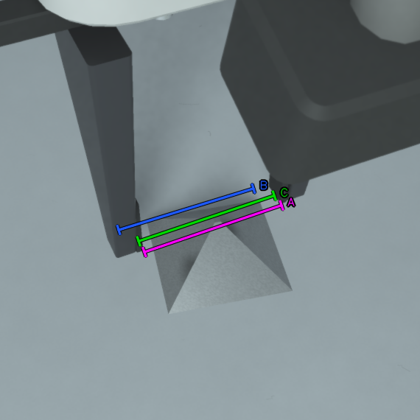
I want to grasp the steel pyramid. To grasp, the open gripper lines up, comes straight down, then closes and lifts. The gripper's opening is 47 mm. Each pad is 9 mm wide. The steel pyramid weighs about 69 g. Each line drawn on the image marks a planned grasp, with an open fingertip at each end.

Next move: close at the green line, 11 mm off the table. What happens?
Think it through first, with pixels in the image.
Open fingertips: [138, 241] and [274, 195]
Way in: clear.
The fingers overlap it by 5 mm from their tips.
They meet a corner or a slope.
That's too steep for friction to hold.
Answer: It slips out of the fingers as they lift.
